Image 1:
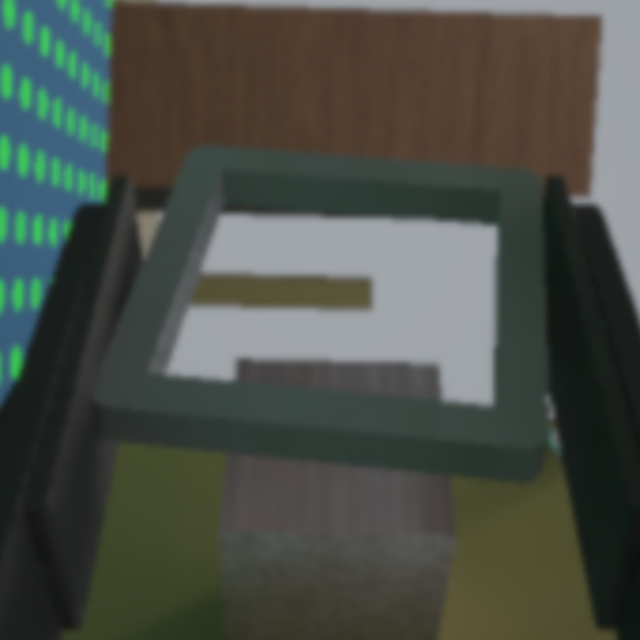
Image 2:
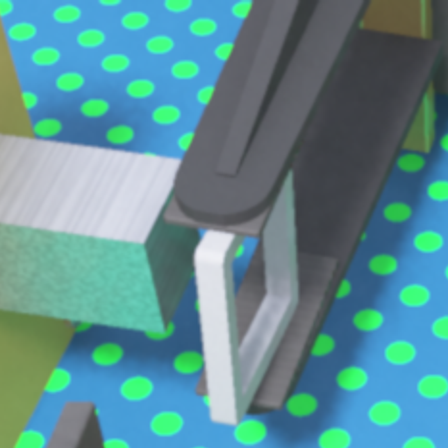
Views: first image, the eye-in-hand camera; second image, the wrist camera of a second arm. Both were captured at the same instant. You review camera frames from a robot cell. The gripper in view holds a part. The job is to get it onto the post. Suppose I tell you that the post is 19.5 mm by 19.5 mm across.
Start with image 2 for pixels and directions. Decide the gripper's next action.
Roll the part 7 degrees counterclockwise, as seen from its tail end. Shift the part 3.3 mm toward the top of the picture and 3.1 mm to the far side. Then push it straight on.

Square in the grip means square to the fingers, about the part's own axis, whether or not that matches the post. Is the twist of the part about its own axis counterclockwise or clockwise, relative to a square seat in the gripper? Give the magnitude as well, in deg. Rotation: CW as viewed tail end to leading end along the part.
Clockwise, 7 degrees
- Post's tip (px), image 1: (337, 440)
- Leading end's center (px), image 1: (341, 309)
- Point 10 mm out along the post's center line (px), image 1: (341, 362)
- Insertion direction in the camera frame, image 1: [-0.03, 0.78, 0.63]
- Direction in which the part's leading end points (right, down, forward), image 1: [0.00, 0.78, 0.63]
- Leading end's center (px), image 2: (237, 277)
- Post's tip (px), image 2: (174, 247)
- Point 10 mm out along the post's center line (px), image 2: (235, 256)
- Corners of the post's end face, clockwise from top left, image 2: (184, 160), (203, 251), (165, 333), (143, 243)
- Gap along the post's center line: 11.8 mm
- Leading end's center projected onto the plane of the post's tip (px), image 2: (165, 267)
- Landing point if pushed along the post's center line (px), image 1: (337, 401)
